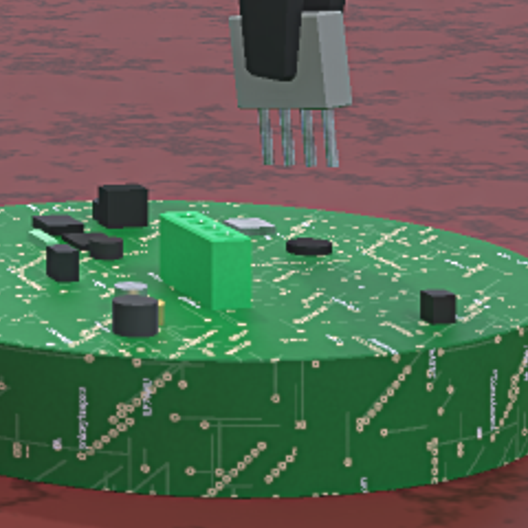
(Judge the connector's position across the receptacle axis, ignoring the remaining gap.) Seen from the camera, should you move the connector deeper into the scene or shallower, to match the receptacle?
Shallower
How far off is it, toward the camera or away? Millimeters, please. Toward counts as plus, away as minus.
-40.3 mm
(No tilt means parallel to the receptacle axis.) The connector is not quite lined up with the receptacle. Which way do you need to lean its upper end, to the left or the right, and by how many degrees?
To the right, 6°
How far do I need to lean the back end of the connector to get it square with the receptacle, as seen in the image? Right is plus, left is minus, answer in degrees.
6°
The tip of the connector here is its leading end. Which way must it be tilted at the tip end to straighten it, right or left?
left
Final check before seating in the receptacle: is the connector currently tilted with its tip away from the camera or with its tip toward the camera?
It is tilted with its tip 4° toward the camera.
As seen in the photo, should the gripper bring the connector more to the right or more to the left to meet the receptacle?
It should bring it more to the left.
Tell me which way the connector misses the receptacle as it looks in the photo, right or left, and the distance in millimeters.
Right, 15.6 millimeters
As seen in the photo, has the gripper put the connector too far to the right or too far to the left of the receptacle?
It has put it too far to the right.
